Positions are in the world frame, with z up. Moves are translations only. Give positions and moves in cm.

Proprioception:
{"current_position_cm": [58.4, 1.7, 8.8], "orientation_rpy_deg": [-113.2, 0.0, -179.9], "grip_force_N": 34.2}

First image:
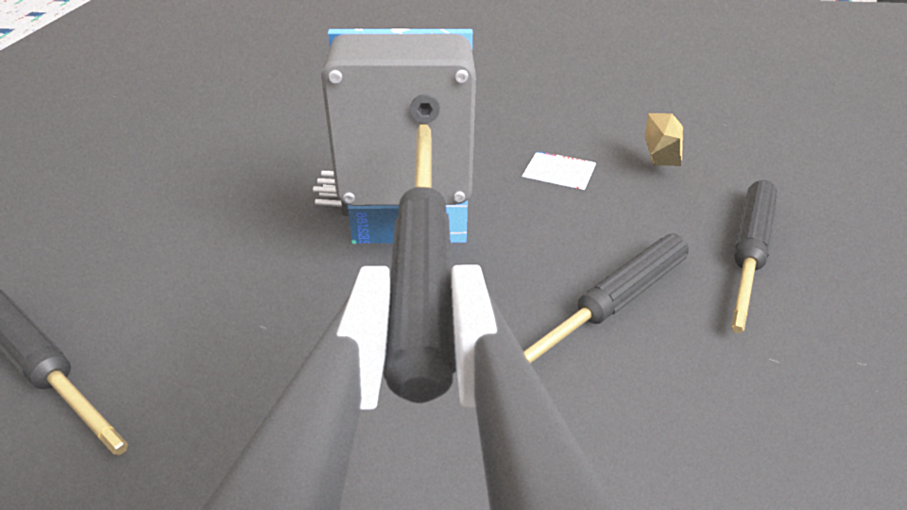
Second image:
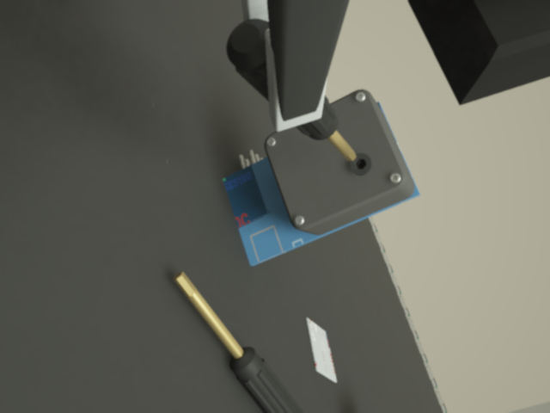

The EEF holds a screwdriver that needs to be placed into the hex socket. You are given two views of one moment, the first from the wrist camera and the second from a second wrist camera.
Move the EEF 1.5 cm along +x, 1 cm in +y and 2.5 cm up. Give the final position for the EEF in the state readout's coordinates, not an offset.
[59.9, 2.7, 11.3]
